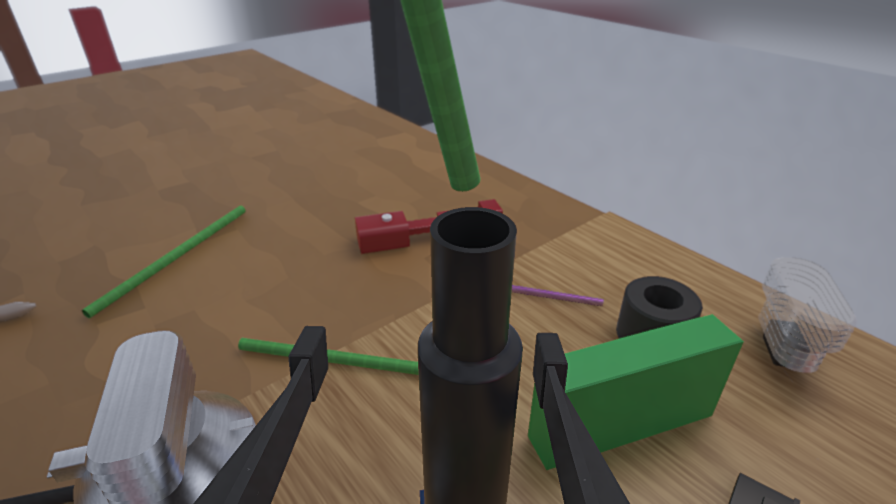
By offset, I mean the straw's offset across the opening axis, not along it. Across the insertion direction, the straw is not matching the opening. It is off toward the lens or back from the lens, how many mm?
Toward the lens, 0.7 mm.
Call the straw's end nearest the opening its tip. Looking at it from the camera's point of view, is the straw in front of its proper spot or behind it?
front
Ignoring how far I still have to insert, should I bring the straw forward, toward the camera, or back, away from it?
I should bring it back.
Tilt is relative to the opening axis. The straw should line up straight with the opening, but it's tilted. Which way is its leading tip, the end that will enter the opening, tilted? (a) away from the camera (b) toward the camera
a
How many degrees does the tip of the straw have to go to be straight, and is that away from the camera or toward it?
12.4°, toward the camera
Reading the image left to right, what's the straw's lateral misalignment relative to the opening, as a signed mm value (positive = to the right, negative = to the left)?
-1.9 mm
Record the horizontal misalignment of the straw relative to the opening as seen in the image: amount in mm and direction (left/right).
1.9 mm left
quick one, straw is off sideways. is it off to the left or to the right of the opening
to the left
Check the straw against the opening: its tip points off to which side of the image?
Right
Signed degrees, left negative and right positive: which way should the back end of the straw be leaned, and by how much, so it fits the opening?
+11.5°
